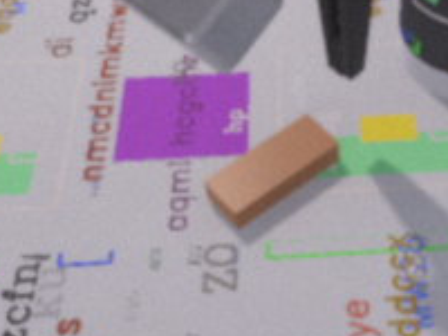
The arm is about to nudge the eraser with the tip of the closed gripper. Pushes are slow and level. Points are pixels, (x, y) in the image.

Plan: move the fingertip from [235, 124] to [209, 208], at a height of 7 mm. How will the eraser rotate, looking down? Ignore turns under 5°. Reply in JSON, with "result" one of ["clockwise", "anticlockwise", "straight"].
{"result": "anticlockwise"}
